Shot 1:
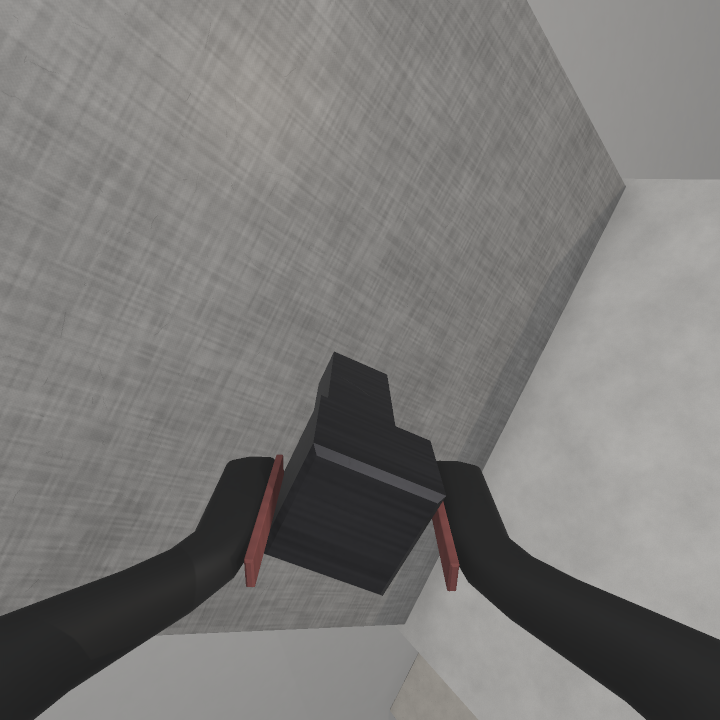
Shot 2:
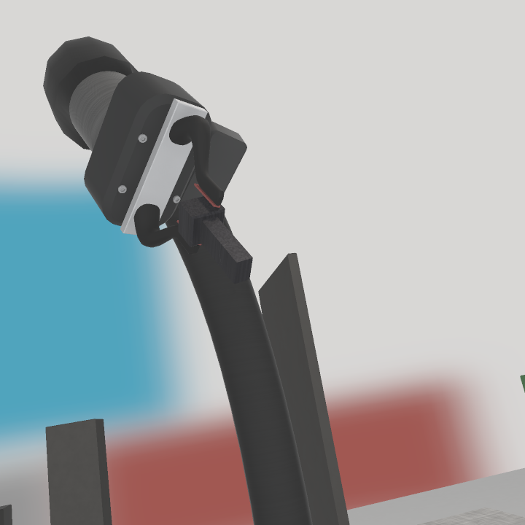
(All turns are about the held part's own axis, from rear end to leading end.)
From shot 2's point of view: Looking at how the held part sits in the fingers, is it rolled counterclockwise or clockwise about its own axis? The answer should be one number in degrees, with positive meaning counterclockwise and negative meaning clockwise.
+24
